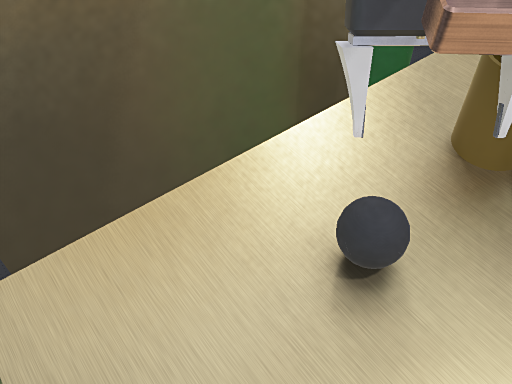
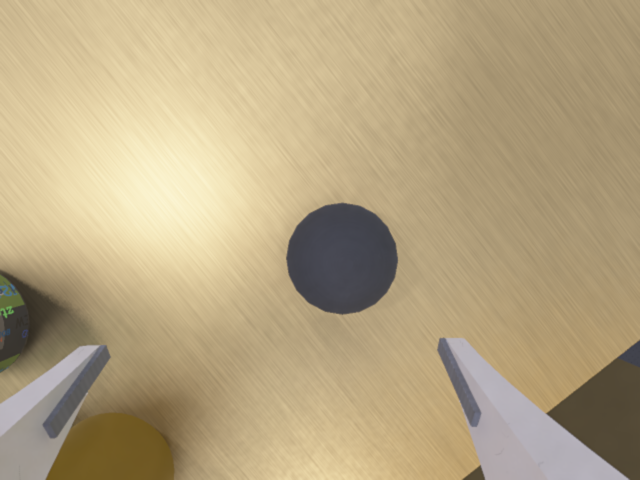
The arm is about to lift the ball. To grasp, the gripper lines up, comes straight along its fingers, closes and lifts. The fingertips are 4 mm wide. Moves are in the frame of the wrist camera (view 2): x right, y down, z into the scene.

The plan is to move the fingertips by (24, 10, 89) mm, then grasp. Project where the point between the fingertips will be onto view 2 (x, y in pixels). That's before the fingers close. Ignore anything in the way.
(344, 312)

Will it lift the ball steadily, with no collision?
No

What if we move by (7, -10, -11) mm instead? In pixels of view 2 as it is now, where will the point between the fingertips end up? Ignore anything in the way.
(301, 317)

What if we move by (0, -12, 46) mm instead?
(290, 278)

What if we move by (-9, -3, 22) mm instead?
(256, 318)

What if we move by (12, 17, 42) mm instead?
(321, 358)
